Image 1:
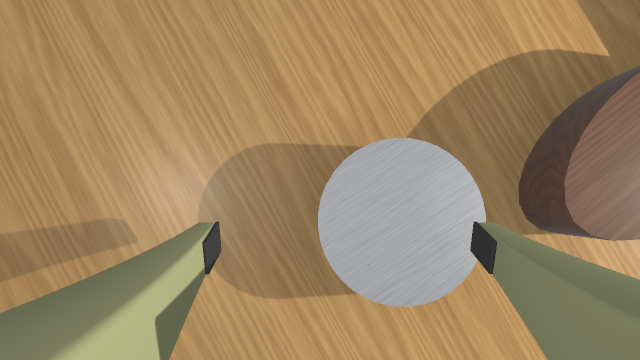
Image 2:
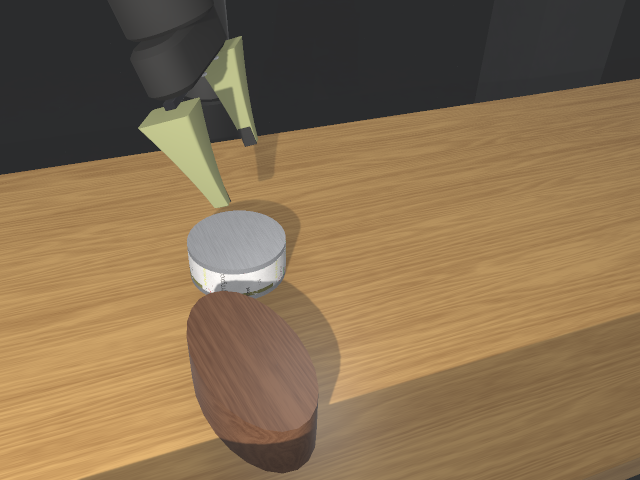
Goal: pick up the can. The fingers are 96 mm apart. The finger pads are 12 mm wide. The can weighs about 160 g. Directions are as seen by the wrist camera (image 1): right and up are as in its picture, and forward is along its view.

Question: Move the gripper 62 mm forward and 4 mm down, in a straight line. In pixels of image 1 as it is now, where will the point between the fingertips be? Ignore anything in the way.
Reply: (338, 226)

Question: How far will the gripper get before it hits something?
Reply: About 46 mm

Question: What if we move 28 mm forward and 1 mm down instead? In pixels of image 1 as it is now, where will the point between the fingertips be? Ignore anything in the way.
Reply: (341, 229)

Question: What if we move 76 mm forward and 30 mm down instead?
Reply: (337, 269)

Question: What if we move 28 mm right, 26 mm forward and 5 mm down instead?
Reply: (403, 238)

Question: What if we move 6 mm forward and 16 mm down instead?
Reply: (345, 274)

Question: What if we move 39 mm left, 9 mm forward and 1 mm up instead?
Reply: (247, 230)

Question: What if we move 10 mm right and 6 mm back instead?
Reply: (374, 238)

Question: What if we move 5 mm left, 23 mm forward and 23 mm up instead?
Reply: (330, 175)

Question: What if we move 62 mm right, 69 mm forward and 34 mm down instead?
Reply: (449, 279)
